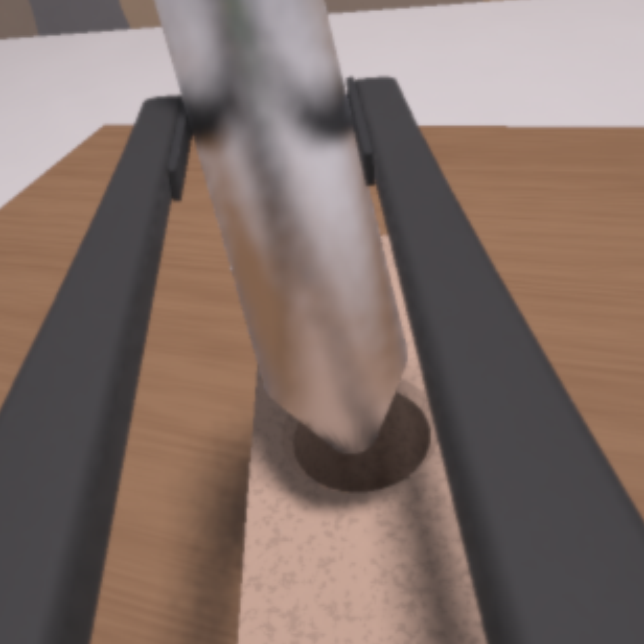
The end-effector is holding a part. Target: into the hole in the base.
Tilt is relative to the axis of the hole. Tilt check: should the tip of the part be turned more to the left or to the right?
left
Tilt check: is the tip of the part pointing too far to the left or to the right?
right
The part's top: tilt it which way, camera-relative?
Toward the camera.
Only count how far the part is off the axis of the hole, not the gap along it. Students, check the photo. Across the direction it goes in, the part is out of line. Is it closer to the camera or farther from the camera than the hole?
Closer
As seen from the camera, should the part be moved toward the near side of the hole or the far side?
far
